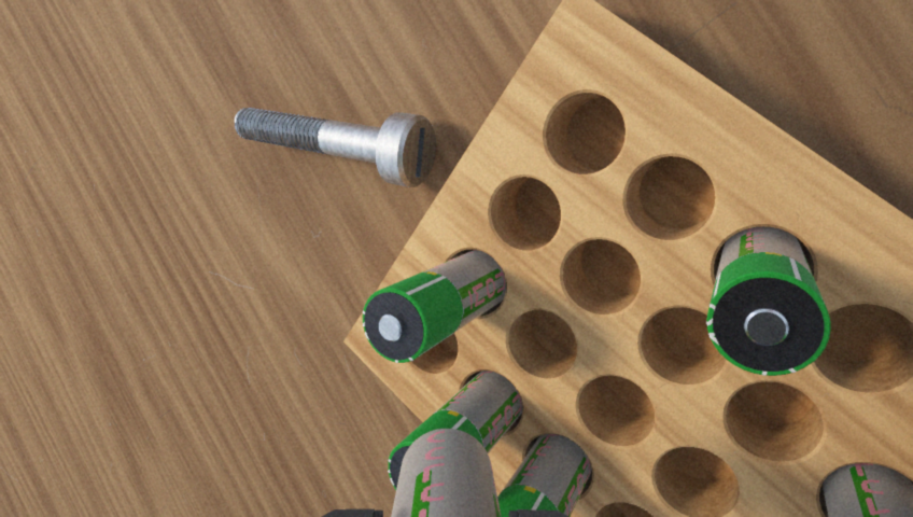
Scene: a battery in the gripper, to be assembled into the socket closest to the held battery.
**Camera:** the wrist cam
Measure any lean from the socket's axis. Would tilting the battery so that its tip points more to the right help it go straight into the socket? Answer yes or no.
yes

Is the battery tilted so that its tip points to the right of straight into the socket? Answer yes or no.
no

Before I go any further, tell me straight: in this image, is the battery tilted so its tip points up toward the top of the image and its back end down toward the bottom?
No

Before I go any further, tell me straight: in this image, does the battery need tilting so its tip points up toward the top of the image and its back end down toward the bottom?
Yes

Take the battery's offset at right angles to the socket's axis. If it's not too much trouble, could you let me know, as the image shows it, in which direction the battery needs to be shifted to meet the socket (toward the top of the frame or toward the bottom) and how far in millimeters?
Toward the top of the frame, 5.2 mm
